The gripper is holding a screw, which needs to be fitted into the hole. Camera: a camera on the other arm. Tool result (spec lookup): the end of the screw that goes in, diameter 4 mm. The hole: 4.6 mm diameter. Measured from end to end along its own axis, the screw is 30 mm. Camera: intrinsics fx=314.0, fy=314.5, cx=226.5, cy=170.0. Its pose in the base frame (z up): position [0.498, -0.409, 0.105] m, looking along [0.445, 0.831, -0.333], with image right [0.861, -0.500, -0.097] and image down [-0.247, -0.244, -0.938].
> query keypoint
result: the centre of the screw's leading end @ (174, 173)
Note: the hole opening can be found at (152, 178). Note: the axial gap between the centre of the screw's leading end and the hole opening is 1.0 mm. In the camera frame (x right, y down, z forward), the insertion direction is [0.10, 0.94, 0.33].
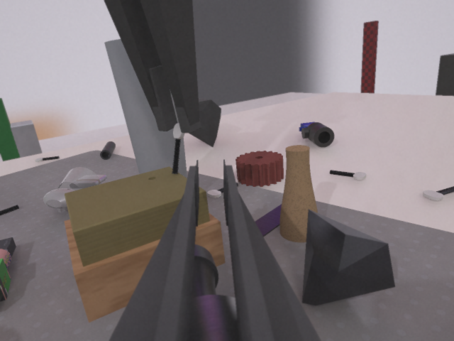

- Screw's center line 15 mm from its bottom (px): (177, 148)
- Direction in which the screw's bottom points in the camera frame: [-0.10, 0.99, 0.05]
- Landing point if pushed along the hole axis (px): (175, 175)
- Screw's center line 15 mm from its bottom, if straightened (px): (170, 149)

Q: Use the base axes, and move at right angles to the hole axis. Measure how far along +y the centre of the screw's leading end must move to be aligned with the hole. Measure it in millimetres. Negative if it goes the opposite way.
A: 5

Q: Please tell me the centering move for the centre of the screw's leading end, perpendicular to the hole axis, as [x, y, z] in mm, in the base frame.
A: [-12.5, 5.2, 0.0]

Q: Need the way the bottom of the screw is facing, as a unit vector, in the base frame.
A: [-0.31, -0.15, -0.94]

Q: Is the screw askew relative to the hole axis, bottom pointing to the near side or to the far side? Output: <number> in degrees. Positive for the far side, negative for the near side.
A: -14

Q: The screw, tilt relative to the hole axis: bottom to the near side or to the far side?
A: Near side

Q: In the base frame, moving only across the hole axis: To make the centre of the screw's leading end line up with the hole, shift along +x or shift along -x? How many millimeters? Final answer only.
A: 13 mm -x

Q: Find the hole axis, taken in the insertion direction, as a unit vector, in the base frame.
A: [0.00, 0.00, -1.00]

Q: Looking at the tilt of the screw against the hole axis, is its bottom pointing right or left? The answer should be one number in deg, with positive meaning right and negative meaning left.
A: -15

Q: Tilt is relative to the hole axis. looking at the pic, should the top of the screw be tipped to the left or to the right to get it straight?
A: left
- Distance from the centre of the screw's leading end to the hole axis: 14 mm
